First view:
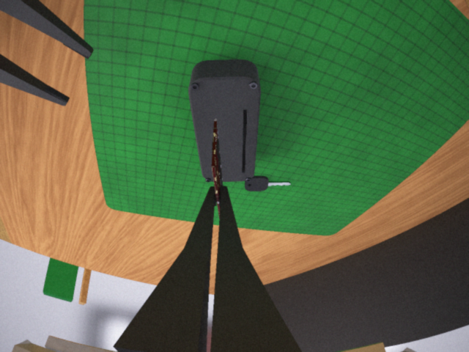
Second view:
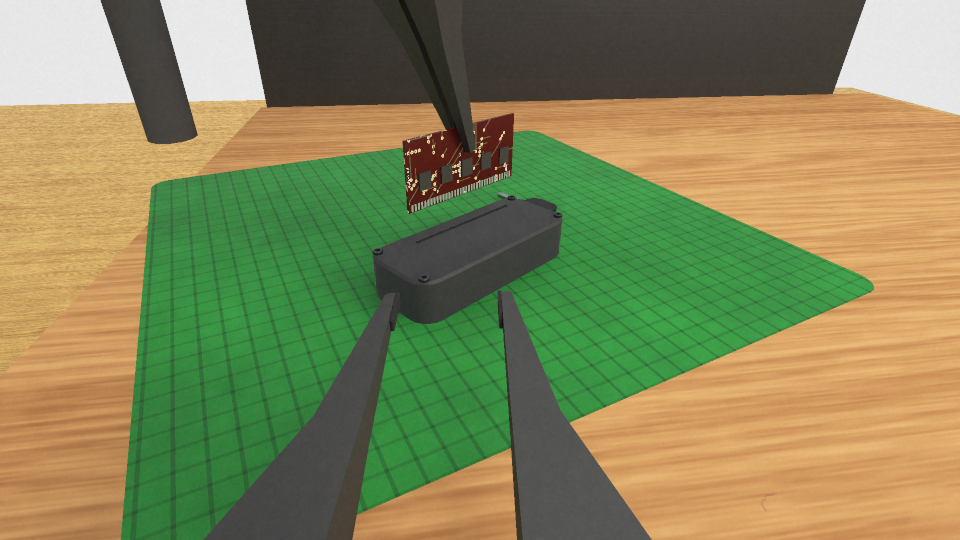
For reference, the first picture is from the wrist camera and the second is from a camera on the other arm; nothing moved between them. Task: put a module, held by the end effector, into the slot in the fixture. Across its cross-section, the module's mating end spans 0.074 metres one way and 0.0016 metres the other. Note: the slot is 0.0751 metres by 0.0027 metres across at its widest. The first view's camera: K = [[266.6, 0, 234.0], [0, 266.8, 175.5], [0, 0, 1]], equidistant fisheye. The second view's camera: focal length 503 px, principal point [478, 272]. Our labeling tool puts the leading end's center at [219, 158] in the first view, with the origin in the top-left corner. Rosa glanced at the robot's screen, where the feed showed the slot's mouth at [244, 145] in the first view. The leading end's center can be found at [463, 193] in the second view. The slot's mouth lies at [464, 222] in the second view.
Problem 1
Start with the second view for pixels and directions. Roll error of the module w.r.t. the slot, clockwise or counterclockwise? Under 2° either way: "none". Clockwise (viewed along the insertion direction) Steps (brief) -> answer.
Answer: Across its leading end, its midline runs from [411, 212] to [508, 176]
Matched to the slot, that would run from [410, 212] to [509, 176]
So it's rolled about 1° counterclockwise
Answer: none
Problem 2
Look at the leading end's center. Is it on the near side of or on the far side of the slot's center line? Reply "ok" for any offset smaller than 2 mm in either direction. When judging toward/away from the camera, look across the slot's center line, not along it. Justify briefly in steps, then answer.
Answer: The second view: leading end at [463, 193], slot at [464, 222]
The first view: leading end at [219, 158], slot at [244, 145]
Let g be the gap along the axis, d the offset away from the second view's camera, and s the offset to the right in the second view
s ≈ -0.5 mm
In the second view it looks 15.2 mm out along the axis: 0.9 g + 0.43 d = 15.2
In the first view it looks -17.8 mm across the axis (right is positive): 0.69 d - 0.73 s = -17.8
Solving: g = 29.5 mm, d = -26.3 mm
Answer: Near side
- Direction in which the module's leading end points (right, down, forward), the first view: [-0.01, -0.81, 0.59]
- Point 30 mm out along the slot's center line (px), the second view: [464, 174]
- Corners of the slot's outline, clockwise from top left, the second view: [415, 241], [504, 204], [507, 205], [418, 243]
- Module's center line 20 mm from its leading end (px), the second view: [463, 156]
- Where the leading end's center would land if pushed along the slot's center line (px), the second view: [464, 242]
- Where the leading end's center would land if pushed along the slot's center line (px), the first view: [220, 129]
